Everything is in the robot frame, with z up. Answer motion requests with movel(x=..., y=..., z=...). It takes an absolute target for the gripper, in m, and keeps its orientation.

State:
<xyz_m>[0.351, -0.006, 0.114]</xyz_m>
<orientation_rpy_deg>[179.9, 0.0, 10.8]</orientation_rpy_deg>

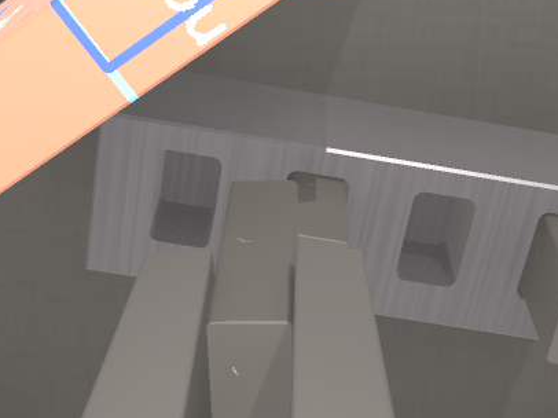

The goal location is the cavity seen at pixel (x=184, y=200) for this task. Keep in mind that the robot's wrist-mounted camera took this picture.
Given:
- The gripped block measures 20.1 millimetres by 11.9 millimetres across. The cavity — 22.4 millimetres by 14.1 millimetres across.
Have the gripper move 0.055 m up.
movel(x=0.351, y=-0.006, z=0.169)

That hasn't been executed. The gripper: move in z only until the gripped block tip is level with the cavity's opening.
movel(x=0.351, y=-0.006, z=0.070)
